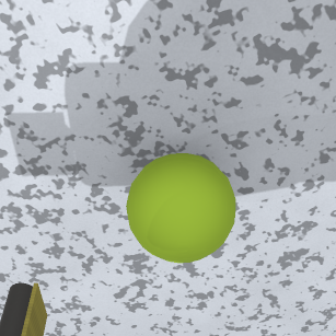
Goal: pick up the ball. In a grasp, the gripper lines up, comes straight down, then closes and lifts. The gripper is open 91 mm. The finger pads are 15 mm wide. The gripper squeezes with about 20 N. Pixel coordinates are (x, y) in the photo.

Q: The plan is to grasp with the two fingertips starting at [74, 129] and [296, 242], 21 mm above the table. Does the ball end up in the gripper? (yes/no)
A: yes
